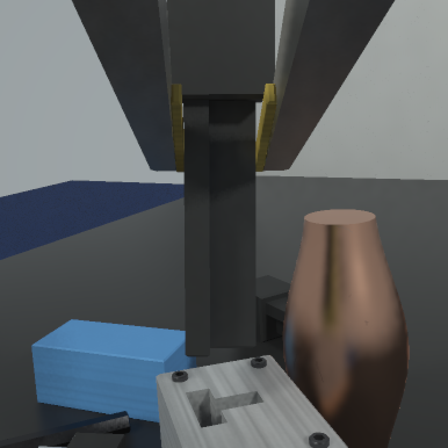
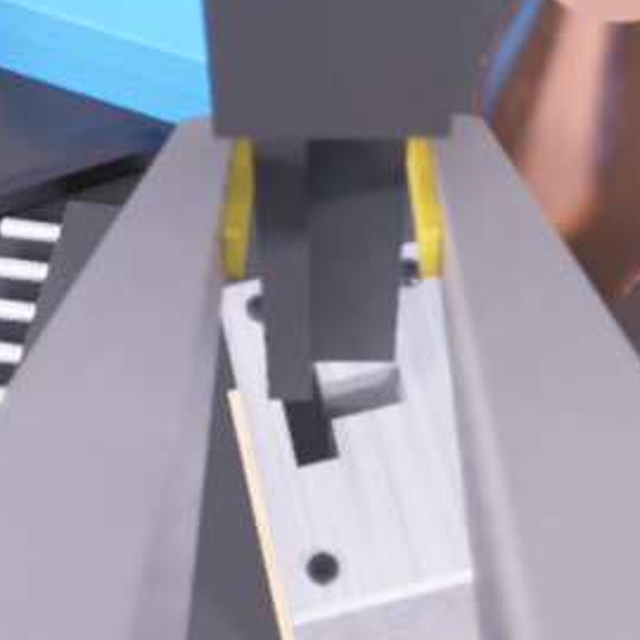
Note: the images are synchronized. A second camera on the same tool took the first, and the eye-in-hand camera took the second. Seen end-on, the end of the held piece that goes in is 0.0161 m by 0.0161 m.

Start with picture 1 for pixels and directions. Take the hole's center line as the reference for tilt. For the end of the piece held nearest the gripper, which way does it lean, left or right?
right
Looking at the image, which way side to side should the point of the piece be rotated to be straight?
Right
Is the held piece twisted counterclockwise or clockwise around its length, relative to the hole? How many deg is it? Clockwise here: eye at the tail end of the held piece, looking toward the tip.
13.2° clockwise
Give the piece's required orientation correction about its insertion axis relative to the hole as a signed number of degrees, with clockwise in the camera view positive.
-13.2°
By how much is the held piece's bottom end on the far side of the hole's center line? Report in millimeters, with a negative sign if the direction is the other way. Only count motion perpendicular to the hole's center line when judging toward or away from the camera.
+0.4
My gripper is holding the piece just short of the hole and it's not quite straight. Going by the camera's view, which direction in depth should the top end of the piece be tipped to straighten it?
Toward the camera
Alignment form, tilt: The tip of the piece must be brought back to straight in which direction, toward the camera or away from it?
The tip must be brought back 4.0° away from the camera.
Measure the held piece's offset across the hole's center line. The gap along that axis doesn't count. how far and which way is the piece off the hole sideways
0.6 mm left
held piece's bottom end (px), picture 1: (220, 345)
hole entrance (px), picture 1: (227, 402)
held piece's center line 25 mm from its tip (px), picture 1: (220, 239)
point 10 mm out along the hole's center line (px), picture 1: (224, 362)
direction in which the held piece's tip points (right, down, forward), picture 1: [0.01, 1.00, 0.06]
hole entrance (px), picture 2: (343, 397)
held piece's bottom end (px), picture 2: (332, 347)
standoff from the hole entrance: 14.2 mm
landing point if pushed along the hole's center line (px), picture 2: (338, 394)
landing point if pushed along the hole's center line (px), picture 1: (224, 402)
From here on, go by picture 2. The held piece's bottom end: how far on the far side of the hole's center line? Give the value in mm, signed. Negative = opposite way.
+0.5
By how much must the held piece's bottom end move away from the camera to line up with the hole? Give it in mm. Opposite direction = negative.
-0.5
